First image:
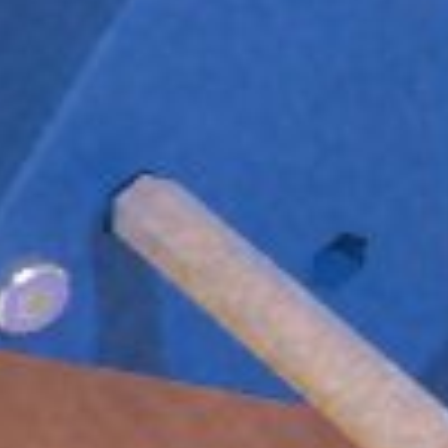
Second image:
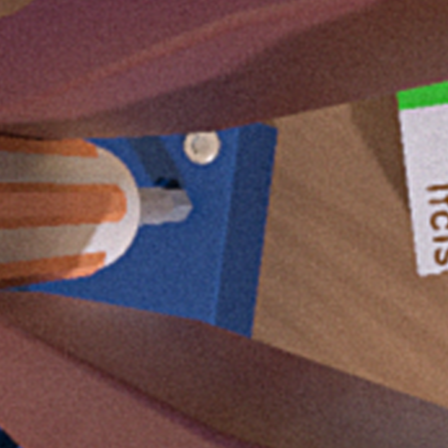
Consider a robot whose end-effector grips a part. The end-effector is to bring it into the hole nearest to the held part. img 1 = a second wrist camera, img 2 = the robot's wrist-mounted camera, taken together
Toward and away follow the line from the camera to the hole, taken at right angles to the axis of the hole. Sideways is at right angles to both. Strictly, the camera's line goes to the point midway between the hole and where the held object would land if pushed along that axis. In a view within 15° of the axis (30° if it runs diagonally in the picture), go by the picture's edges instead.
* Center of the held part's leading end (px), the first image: (141, 203)
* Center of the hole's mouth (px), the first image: (138, 204)
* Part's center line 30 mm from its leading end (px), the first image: (402, 427)
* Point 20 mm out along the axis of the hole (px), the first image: (301, 354)
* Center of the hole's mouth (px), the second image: (165, 194)
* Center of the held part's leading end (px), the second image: (176, 205)
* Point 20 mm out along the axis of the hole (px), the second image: (120, 190)
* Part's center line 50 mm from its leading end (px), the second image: (50, 208)
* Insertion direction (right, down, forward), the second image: [0.48, 0.05, 0.87]
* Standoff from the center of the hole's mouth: 3.3 mm
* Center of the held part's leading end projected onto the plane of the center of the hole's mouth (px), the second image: (183, 205)
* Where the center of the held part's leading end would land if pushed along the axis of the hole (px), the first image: (115, 179)
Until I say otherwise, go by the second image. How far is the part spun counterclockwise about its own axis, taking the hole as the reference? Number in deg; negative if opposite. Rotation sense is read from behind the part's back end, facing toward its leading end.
4
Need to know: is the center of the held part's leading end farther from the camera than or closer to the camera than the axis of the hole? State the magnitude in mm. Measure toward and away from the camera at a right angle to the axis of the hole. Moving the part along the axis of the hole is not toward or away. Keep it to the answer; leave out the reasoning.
Closer, 3.2 mm
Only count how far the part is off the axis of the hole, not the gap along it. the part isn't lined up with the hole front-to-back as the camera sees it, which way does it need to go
back, away from the camera
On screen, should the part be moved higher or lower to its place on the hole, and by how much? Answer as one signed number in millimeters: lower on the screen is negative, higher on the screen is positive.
+1.5 mm
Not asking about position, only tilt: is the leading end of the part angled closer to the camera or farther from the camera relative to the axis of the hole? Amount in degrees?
Farther, 1°
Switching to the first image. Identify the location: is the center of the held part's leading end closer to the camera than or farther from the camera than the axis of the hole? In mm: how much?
Closer, 3.6 mm
